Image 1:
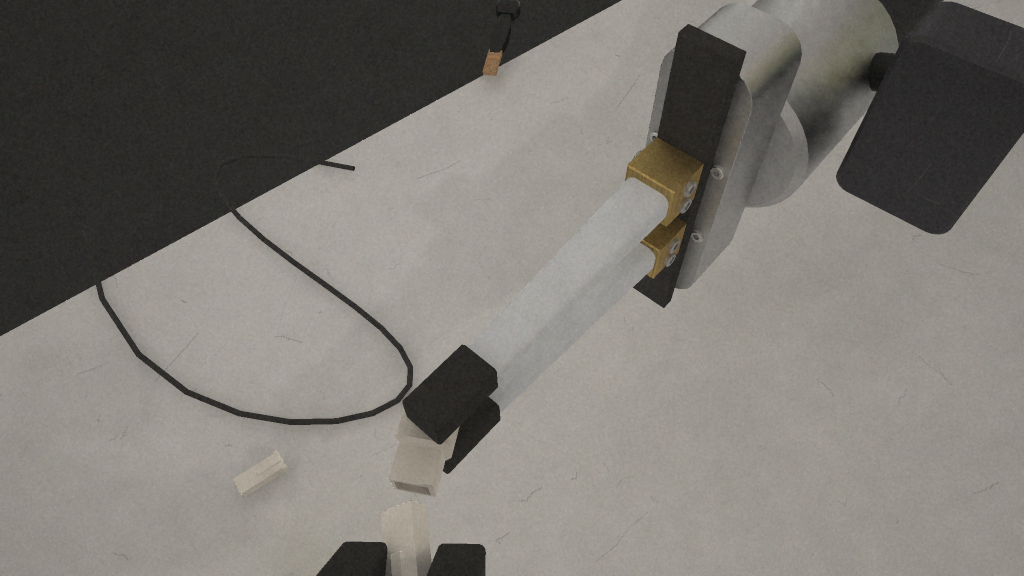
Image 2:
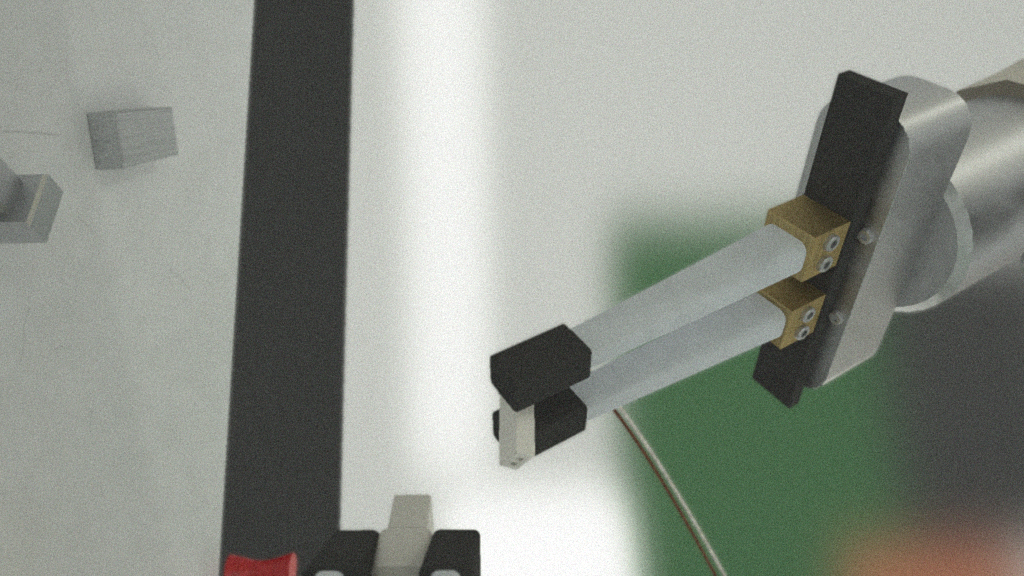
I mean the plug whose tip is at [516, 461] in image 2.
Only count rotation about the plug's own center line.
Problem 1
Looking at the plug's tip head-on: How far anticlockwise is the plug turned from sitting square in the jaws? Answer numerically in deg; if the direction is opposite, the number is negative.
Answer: -31

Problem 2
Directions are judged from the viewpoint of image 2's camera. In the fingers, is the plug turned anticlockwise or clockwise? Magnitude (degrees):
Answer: 31° clockwise

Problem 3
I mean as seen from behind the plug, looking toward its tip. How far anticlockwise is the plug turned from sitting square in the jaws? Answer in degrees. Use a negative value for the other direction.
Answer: 31

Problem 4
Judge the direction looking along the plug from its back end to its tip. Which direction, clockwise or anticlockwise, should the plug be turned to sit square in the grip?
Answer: clockwise
